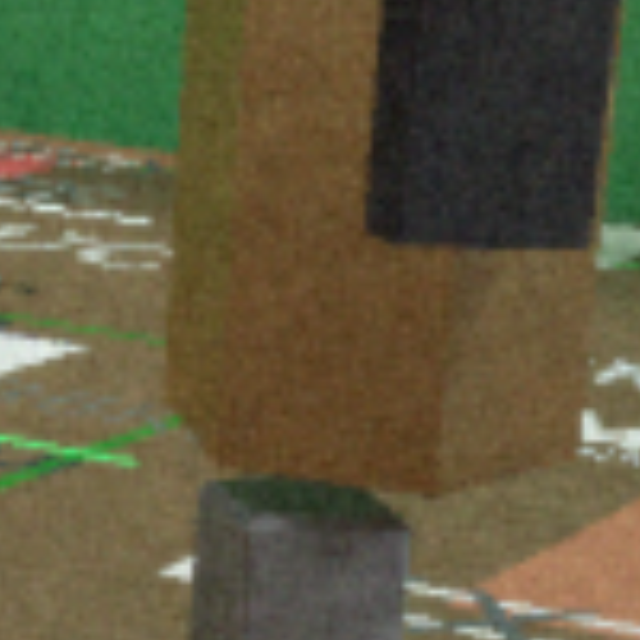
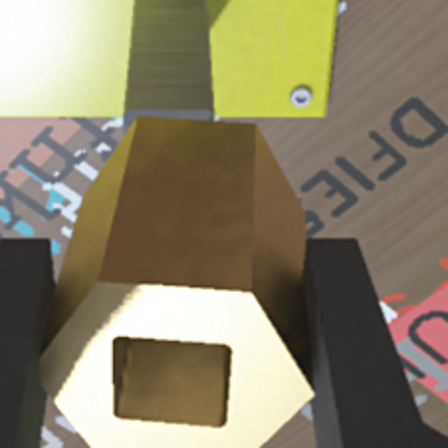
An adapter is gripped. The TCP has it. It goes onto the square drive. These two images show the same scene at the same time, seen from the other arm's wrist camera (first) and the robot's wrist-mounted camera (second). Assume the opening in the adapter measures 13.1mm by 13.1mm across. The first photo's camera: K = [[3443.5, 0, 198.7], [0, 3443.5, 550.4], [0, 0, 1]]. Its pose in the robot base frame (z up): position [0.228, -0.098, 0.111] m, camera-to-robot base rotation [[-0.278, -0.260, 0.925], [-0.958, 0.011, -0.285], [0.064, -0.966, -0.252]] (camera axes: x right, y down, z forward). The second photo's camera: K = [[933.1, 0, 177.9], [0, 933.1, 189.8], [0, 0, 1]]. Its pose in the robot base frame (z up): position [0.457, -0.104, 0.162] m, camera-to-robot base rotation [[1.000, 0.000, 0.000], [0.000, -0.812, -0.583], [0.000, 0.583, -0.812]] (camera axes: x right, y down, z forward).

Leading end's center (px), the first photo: [367, 430]
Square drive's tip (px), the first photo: [304, 496]
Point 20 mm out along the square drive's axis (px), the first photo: [324, 221]
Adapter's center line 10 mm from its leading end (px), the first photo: [378, 298]
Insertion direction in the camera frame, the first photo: [-0.06, 0.97, 0.25]
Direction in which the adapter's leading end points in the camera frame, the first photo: [-0.06, 0.94, 0.34]
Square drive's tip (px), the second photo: [169, 152]
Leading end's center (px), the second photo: [193, 202]
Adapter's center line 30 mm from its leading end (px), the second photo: [174, 352]
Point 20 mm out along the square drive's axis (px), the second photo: [167, 242]
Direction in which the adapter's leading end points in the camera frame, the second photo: [0.08, -0.56, 0.83]
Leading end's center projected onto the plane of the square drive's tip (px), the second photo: [192, 185]
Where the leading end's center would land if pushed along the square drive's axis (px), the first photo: [363, 484]
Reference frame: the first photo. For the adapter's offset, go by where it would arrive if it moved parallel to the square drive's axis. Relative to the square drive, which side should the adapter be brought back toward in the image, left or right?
Left
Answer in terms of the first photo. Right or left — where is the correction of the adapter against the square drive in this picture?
Left
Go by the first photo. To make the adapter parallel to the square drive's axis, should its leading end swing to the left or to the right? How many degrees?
0°
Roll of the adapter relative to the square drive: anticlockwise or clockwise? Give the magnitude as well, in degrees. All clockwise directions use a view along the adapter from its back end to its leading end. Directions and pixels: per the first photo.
Clockwise, 2°
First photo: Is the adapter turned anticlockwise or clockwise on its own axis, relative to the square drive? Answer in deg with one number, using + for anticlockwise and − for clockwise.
-2
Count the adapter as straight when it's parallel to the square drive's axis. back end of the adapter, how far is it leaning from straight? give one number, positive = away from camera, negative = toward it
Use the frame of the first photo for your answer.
-5°
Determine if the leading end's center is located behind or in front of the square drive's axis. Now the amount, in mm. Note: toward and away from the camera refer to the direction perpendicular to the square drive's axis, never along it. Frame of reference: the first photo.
Behind, 5.1 mm
